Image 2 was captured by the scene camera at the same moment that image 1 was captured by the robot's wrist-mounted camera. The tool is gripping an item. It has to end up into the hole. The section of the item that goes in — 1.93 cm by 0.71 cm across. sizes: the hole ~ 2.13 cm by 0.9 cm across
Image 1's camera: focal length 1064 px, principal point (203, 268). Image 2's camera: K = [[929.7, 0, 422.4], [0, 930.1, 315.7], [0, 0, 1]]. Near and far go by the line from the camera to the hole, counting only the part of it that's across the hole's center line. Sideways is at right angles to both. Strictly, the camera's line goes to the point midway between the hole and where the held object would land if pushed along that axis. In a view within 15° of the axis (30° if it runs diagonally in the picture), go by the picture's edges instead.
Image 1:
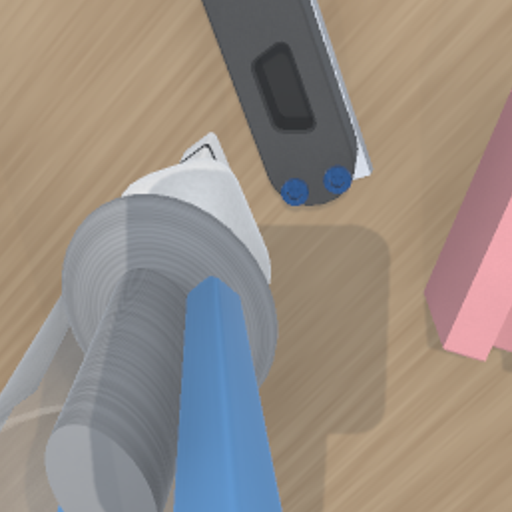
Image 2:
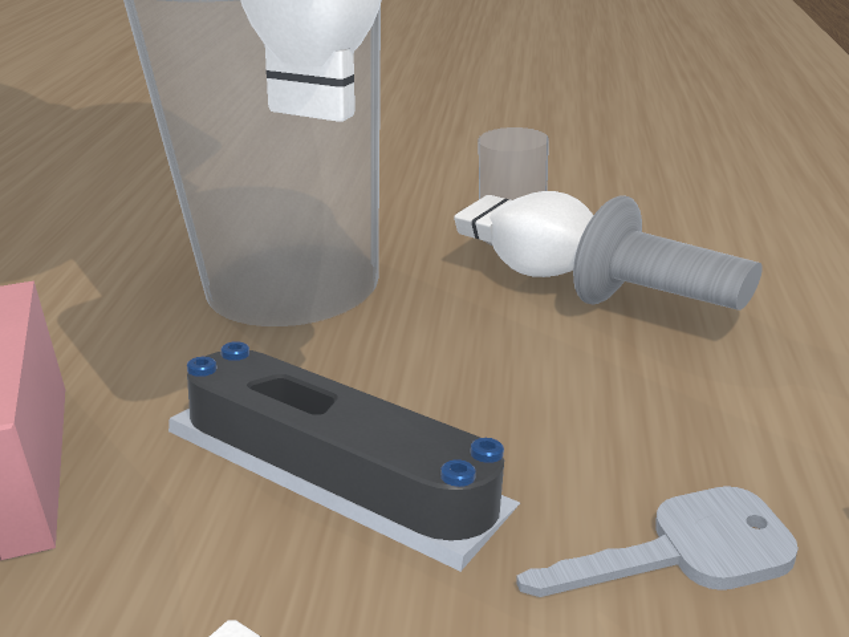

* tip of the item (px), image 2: (315, 113)
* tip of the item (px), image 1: (217, 183)
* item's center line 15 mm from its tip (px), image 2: (312, 35)
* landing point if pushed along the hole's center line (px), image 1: (262, 84)
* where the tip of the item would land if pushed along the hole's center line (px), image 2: (316, 390)
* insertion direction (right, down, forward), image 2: [-0.04, 0.92, 0.40]
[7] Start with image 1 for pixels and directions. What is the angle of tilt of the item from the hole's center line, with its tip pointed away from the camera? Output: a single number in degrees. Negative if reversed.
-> -1
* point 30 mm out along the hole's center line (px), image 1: (265, 134)
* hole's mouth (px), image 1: (282, 91)
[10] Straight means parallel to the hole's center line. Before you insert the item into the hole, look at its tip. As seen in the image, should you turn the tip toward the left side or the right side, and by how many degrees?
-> The right side, 2 degrees
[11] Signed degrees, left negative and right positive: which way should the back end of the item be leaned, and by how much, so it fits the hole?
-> -2°
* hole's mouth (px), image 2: (295, 392)
